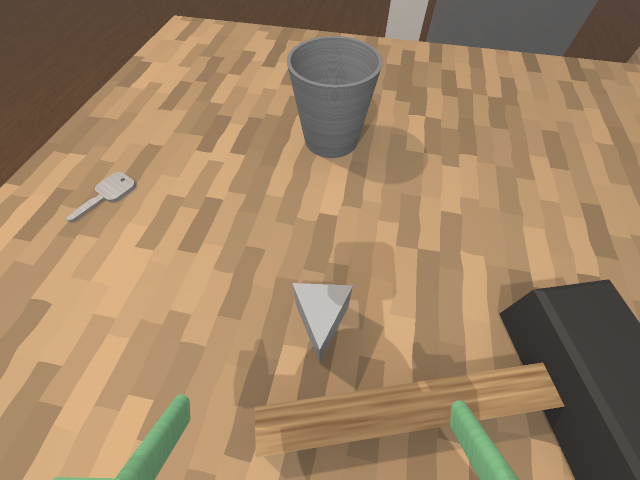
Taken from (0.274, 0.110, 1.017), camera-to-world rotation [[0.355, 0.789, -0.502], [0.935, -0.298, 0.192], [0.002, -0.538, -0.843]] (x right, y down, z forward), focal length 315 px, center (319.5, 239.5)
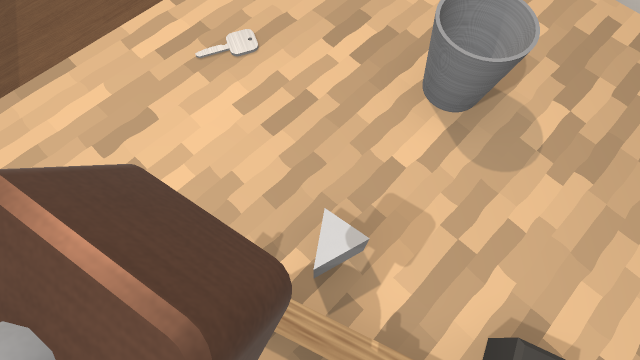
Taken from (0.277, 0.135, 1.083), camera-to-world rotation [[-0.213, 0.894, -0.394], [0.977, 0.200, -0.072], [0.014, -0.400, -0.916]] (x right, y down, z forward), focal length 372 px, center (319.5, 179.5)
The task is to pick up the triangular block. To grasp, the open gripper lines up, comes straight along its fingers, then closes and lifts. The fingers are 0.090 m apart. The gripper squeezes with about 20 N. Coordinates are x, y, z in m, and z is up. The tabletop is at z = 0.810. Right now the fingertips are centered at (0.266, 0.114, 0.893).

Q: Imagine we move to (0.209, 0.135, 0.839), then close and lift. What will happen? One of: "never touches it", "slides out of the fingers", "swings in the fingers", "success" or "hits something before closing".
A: success
